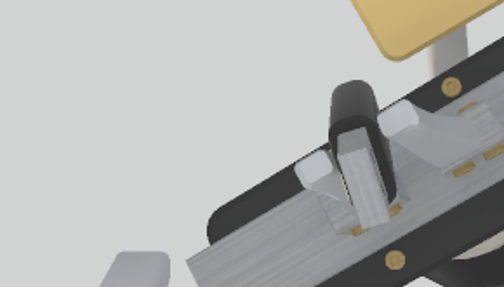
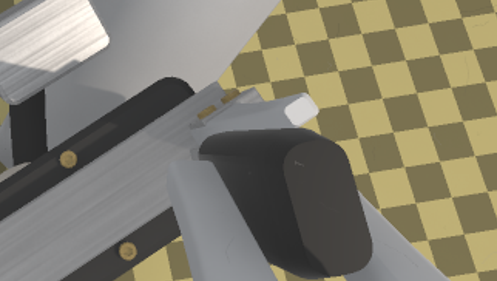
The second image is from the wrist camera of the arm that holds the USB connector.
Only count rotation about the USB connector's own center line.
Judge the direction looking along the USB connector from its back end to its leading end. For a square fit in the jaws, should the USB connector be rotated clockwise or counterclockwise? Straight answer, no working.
clockwise
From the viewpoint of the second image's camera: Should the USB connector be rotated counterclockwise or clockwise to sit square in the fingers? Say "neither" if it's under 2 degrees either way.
clockwise
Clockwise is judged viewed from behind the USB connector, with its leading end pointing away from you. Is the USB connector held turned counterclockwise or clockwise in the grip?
counterclockwise
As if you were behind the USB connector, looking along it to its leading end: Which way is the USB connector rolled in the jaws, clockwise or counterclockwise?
counterclockwise
